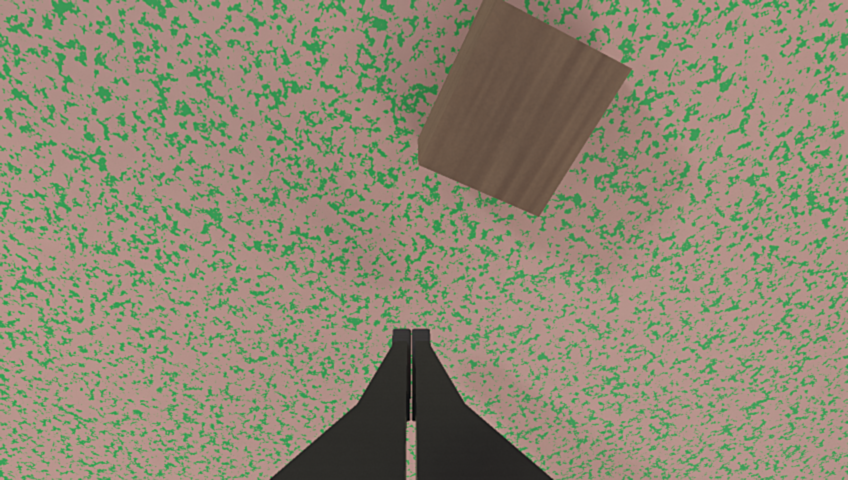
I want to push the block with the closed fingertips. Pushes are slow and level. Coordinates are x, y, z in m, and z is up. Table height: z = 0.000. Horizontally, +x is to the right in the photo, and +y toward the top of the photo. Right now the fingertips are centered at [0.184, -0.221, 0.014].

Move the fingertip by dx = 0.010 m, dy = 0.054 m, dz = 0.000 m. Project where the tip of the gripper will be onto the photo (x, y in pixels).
[453, 155]

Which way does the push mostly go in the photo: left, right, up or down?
up

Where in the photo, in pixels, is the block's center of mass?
[513, 107]

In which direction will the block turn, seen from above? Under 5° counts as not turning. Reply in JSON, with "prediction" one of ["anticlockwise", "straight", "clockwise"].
{"prediction": "clockwise"}
